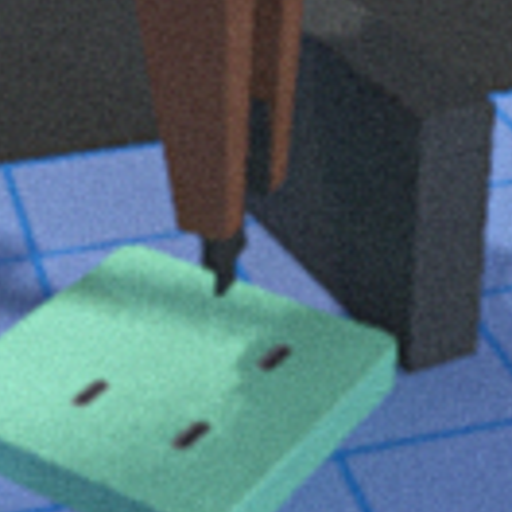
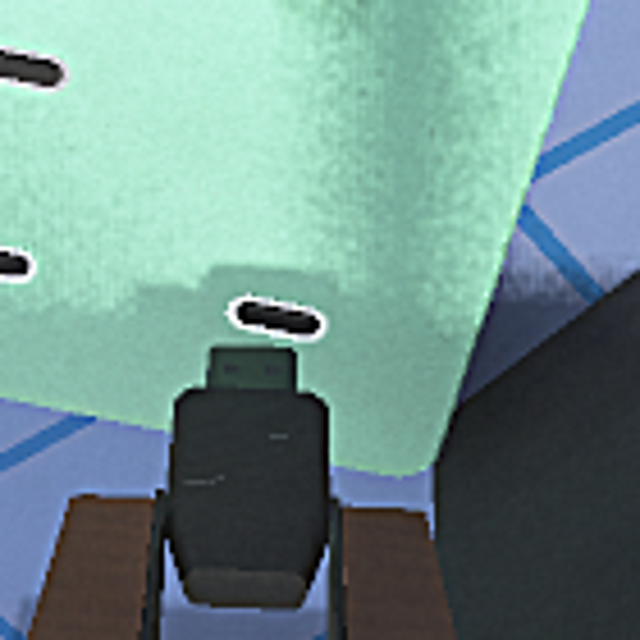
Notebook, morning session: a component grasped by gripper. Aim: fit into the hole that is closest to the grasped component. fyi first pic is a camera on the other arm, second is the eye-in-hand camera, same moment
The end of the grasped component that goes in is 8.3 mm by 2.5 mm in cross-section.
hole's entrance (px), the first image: x=274, y=357
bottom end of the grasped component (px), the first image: x=225, y=288
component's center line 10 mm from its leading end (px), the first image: x=223, y=245
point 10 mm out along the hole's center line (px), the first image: x=274, y=317
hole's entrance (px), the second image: x=277, y=318
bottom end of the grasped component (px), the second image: x=252, y=354
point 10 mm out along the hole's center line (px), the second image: x=271, y=393
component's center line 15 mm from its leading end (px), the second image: x=248, y=483
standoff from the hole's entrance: 15.3 mm
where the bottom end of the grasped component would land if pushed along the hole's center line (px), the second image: x=263, y=239
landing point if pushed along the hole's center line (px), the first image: x=226, y=350

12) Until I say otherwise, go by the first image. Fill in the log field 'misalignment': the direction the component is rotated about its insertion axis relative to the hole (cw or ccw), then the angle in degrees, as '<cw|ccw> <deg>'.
ccw 9

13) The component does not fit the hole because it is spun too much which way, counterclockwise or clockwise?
counterclockwise

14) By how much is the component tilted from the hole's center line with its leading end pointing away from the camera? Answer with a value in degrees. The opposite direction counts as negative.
-3

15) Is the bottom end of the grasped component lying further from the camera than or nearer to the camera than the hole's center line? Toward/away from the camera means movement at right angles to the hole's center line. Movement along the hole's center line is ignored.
further

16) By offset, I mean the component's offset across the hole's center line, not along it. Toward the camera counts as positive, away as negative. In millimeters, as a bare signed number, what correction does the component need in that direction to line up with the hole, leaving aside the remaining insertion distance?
2.6

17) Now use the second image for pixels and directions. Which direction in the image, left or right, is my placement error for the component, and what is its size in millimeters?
Left, 2.1 mm

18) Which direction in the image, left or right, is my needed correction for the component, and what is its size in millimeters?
Right, 2.1 mm
